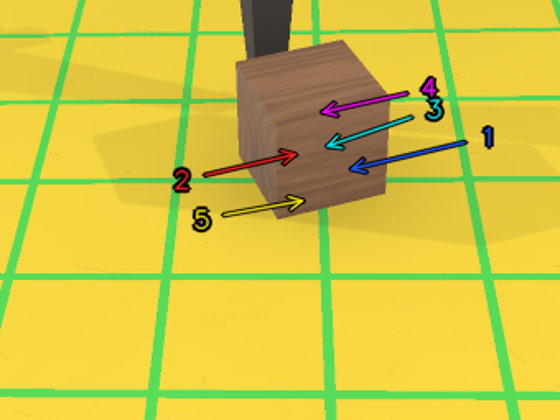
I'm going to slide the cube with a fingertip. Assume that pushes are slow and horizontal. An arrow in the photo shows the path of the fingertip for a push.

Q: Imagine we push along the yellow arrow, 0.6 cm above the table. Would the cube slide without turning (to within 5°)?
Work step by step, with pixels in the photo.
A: The push goes from [223, 215] to [302, 200].
In the photo, it goes mostly right.
The center of mass is at [310, 127]. Projected to the push's height, it's at [310, 161].
The push's line passes below the center of mass.
Pushing right, below the center of mass, turns it counterclockwise.
Answer: No
